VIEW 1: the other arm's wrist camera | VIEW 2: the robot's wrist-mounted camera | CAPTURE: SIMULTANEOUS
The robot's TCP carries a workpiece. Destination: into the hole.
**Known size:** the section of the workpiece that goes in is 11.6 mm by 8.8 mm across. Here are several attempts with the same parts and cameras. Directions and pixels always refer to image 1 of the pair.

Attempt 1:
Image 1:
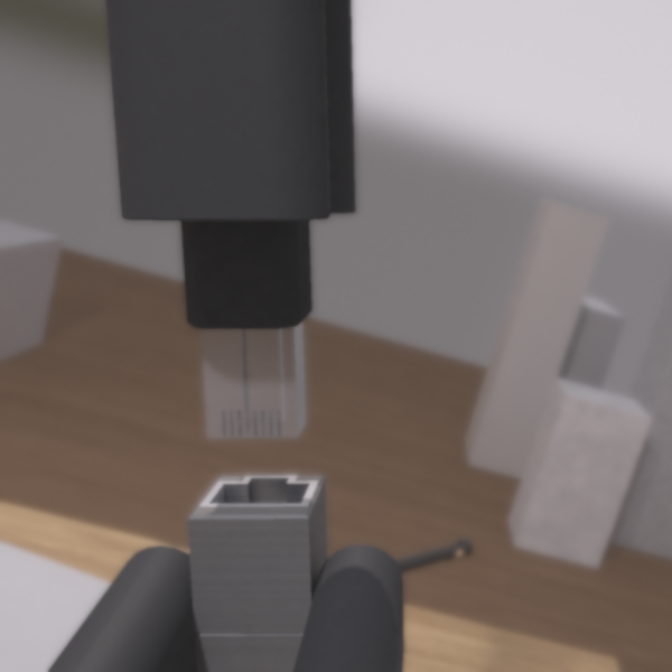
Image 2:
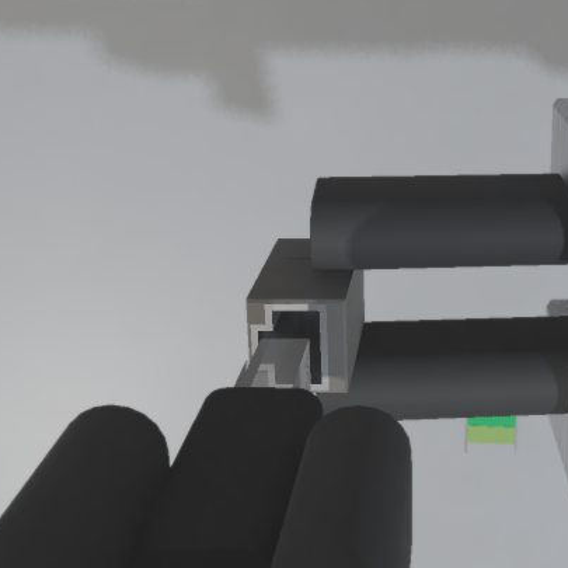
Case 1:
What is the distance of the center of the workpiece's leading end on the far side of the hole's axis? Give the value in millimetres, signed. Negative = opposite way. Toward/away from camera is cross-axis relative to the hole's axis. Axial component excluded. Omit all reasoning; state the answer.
0.0
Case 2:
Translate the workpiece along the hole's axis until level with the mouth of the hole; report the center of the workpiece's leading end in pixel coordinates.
[261, 493]
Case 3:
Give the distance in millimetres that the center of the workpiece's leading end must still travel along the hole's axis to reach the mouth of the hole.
8.5 mm

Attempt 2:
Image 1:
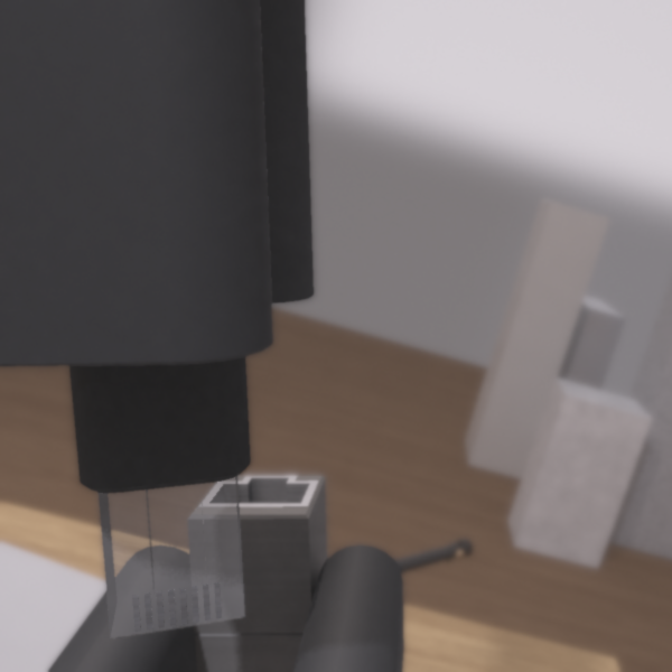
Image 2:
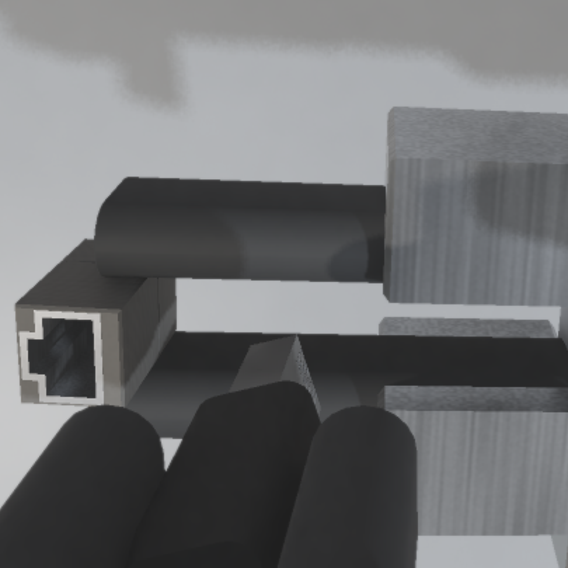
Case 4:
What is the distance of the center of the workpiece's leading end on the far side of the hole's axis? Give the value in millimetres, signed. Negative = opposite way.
-28.5
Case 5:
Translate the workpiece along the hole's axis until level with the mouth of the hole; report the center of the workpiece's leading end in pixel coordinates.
[180, 614]
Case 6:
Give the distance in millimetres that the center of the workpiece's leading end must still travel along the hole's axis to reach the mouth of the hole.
0.4 mm

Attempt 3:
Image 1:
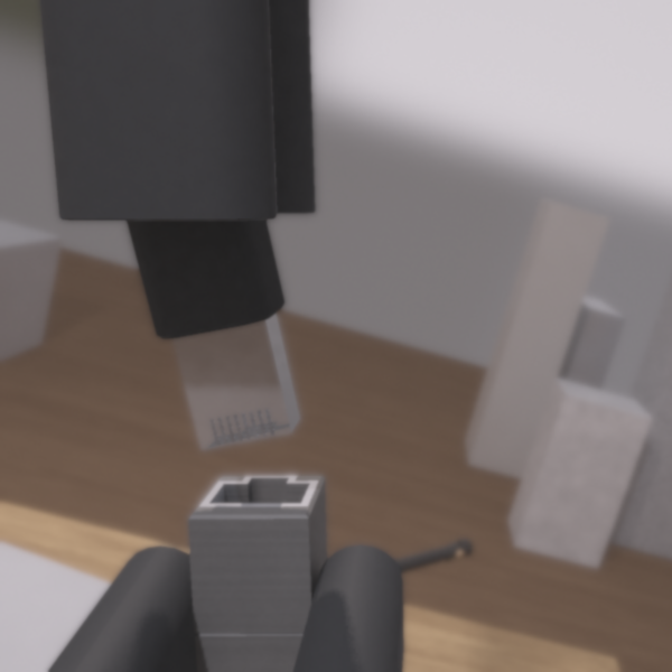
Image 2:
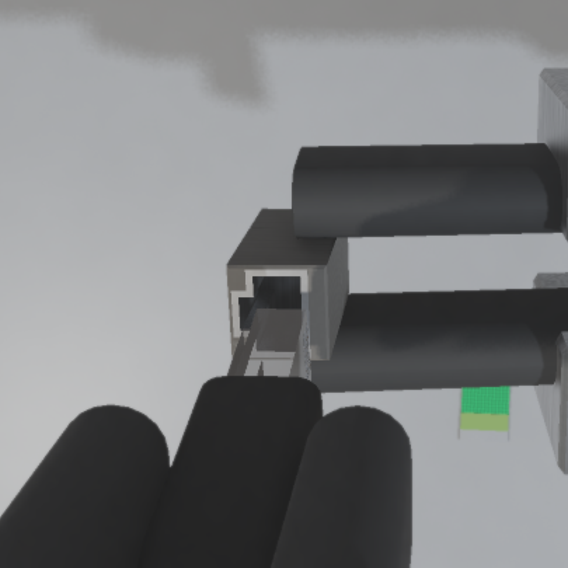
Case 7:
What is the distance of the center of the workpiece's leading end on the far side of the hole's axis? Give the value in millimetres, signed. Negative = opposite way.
-2.5
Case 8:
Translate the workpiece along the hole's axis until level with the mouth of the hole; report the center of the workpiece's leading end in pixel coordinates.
[255, 501]
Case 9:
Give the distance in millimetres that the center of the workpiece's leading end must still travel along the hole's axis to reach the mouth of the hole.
8.9 mm
